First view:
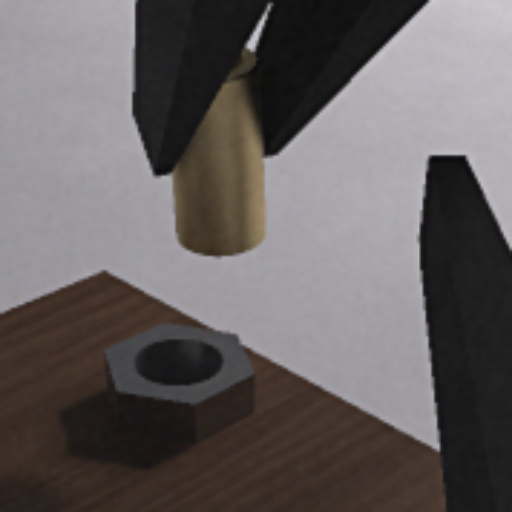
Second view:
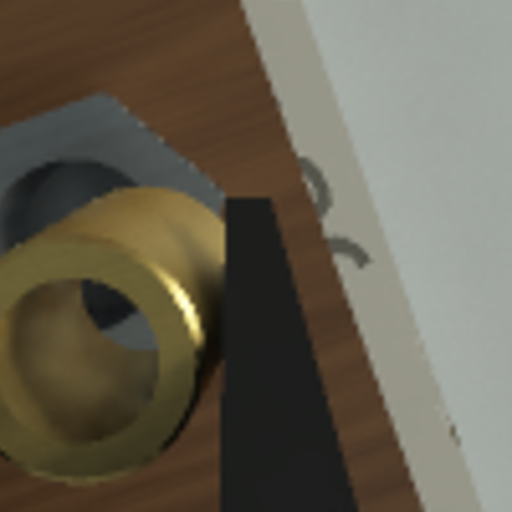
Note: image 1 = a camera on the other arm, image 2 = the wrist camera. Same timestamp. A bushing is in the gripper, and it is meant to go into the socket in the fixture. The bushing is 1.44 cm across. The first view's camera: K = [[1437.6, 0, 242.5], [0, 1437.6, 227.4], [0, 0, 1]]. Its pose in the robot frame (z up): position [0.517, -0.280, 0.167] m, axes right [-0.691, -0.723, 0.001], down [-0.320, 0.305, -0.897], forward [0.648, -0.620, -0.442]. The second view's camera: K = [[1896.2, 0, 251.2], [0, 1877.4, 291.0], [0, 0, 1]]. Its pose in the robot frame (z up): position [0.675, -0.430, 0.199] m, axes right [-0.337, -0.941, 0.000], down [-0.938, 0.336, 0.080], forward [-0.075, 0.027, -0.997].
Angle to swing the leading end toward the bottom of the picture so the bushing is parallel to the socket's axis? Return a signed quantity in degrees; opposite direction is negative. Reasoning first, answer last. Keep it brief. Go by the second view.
Leading end at [146, 285]
20 mm back along its center line: [102, 332]
If it were straight, that would be at [128, 310]
The difference has a component of 21.2 px toward the bottom of the picture
At about 16.21 px/mm, that's 21.2 / 16.21 = 1.3 mm
Its back end leans asin(1.3 / 20) = 4° that way, so its leading end points toward the top of the picture
So: 4

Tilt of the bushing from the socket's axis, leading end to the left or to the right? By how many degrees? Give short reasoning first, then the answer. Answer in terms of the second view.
Leading end at [146, 285]
20 mm back along its center line: [102, 332]
If it were straight, that would be at [128, 310]
The difference has a component of 25.4 px to the left
At about 16.45 px/mm, that's 25.4 / 16.45 = 1.5 mm
Its back end leans asin(1.5 / 20) = 4° that way, so its leading end points to the right
So: 4° right

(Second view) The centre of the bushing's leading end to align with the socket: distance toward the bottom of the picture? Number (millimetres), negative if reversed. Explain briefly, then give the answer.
Leading end at [146, 285], socket at [75, 247]
Gap along the axis ≈ 23.1 mm
Pushed straight in, it lands at [161, 264]
Its miss has a component of 17.8 px toward the bottom of the picture
Scale that way ≈ 11.86 px/mm
Offset = 17.8 / 11.86 = 1.5 mm
So: -1.5
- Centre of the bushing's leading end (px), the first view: [221, 232]
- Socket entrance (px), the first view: [178, 361]
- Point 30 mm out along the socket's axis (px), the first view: [175, 197]
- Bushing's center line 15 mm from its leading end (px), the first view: [216, 149]
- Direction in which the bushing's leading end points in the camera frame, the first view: [0.04, 0.85, 0.52]
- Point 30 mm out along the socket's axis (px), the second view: [34, 271]
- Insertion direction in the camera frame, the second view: [0.00, -0.08, 1.00]
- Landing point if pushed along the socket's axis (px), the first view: [222, 356]

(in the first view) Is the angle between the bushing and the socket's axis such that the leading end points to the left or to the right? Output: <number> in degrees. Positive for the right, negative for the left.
3

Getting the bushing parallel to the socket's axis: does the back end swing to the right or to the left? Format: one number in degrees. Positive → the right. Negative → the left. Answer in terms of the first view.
3
